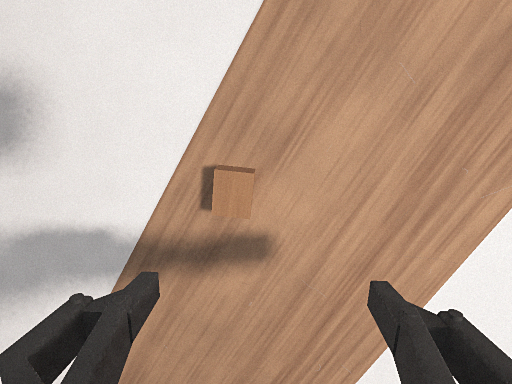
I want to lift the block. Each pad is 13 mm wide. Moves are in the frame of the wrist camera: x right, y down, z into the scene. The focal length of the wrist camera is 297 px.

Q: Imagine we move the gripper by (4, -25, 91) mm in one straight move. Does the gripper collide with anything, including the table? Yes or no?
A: Yes

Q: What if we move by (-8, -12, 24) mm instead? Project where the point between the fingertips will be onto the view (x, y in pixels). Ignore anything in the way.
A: (245, 250)

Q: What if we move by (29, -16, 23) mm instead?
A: (318, 243)

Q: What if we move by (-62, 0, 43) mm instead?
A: (152, 264)

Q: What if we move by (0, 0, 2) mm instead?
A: (262, 287)

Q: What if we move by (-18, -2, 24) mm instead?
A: (225, 268)

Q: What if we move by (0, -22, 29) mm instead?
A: (261, 229)

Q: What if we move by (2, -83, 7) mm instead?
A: (266, 101)

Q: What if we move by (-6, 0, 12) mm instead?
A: (248, 280)
